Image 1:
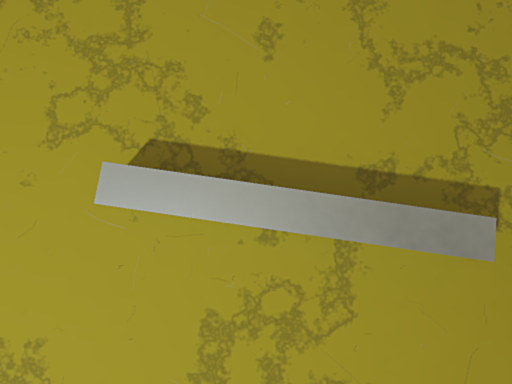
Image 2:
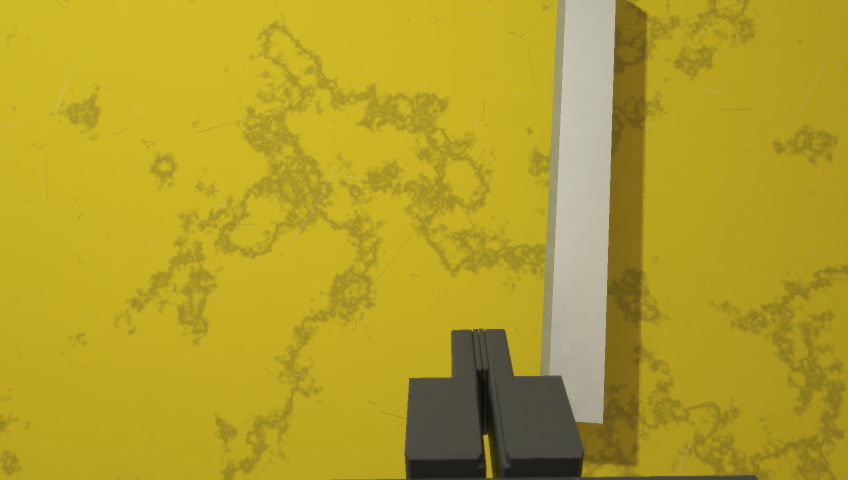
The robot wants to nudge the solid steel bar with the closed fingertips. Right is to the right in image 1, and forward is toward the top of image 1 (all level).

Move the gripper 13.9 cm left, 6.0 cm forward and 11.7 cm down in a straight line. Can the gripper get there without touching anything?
No
